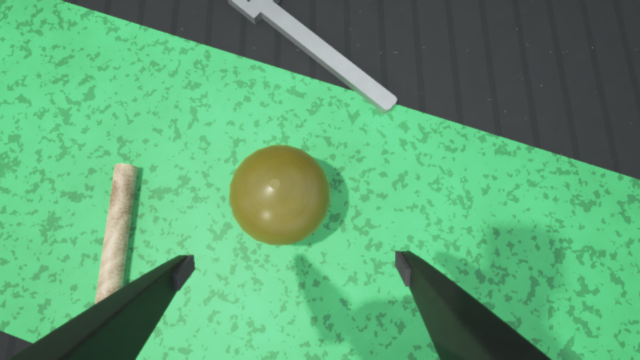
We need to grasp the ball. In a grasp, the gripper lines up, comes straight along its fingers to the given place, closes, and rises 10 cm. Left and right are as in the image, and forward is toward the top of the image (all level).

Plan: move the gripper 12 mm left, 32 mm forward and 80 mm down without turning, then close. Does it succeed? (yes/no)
yes

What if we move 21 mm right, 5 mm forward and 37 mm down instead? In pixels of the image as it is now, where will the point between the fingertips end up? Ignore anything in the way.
(338, 250)

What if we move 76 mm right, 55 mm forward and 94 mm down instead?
(406, 184)

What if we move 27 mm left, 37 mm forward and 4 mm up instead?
(237, 177)

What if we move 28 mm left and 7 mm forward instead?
(233, 245)
